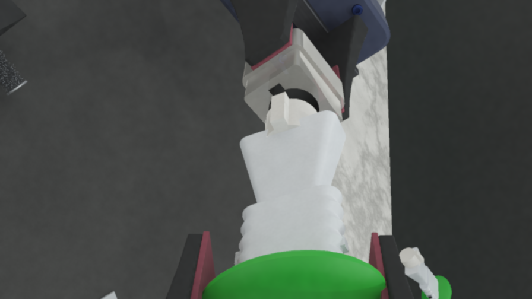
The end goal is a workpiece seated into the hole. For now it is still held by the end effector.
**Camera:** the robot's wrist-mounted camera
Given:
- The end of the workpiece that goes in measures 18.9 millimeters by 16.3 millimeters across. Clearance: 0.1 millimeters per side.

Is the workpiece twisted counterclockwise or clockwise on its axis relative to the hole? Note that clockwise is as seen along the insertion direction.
clockwise
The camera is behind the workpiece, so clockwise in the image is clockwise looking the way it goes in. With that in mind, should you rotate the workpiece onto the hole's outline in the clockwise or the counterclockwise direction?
Rotate it in the counterclockwise direction.
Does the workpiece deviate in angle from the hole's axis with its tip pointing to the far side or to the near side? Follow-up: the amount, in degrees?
near side, 4 degrees
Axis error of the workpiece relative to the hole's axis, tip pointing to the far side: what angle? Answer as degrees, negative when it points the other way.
-4
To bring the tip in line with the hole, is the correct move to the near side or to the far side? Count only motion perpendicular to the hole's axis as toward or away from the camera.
far side
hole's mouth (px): (293, 110)
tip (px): (292, 119)
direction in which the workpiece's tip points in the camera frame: [0.04, -0.63, 0.78]
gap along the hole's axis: 10.9 mm
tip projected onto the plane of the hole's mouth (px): (292, 101)
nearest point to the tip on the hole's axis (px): (293, 129)
